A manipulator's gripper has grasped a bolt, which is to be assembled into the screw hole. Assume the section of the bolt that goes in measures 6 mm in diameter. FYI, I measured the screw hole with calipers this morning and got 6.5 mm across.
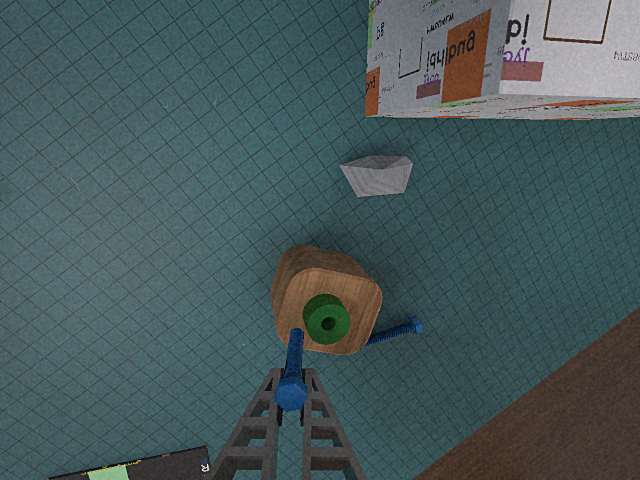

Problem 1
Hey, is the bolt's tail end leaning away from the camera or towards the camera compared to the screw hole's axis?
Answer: towards
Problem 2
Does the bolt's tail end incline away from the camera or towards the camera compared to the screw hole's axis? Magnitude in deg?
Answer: towards, 5°
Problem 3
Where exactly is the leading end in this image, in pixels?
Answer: [296, 333]
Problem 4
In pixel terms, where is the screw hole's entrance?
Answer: [328, 324]
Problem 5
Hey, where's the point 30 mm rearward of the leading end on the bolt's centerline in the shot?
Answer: [292, 380]
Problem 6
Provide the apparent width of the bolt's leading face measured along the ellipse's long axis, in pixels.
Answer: 14 px
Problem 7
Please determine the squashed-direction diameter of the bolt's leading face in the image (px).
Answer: 12 px
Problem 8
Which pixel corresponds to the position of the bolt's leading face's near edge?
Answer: [294, 327]
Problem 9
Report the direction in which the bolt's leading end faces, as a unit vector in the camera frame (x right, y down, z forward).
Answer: [-0.01, -0.25, 0.97]
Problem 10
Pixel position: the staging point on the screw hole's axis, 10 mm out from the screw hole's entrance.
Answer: [334, 337]
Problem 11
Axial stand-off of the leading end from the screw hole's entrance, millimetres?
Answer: 3.5 mm
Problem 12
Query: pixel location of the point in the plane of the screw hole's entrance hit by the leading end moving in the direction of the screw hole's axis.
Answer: [295, 329]
